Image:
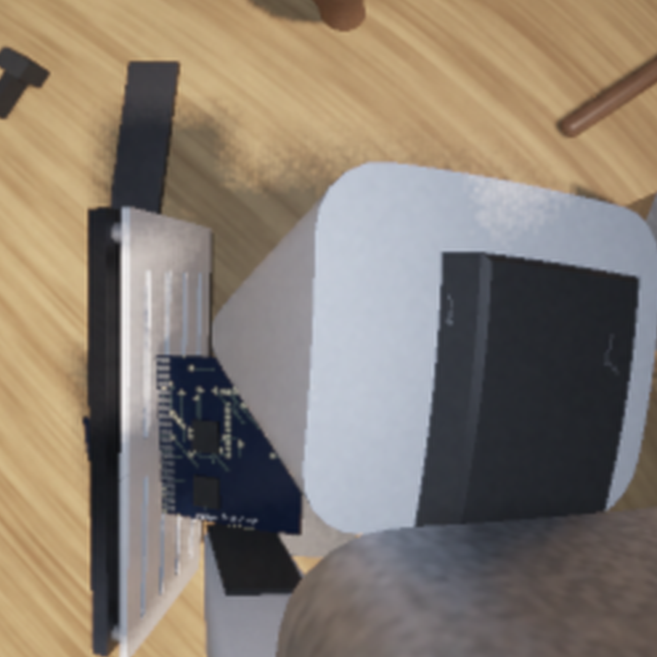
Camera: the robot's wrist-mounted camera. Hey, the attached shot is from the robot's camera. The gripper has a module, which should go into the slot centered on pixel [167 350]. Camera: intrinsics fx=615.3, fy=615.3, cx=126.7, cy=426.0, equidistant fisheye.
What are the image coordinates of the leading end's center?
[160, 436]
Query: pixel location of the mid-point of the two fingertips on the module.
[244, 440]
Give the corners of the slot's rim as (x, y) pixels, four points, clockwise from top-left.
[166, 272], [170, 272], [167, 424], [163, 426]
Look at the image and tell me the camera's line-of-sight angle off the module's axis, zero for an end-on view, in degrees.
60 degrees
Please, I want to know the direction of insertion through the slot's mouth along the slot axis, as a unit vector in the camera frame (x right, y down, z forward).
[-0.91, -0.11, 0.40]
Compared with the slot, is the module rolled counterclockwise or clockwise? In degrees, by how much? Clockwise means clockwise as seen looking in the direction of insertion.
counterclockwise, 1 degree
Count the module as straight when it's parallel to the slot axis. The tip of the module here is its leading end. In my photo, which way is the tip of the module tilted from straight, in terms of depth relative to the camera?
Away from the camera
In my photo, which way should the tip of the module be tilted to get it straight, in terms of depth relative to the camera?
Toward the camera
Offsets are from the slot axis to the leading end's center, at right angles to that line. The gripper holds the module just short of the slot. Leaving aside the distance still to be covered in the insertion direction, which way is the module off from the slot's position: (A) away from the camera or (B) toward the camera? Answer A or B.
B
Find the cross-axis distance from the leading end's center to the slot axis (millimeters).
26 mm
